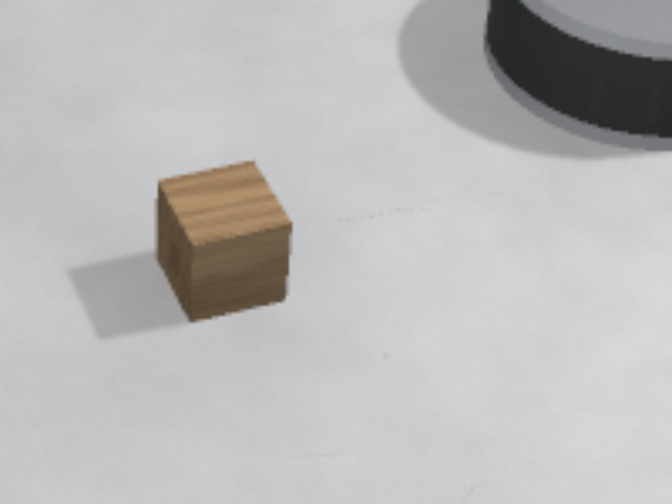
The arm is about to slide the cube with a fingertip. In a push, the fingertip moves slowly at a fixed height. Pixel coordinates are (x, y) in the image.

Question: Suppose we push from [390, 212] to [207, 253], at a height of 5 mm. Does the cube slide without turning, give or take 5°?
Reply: No.
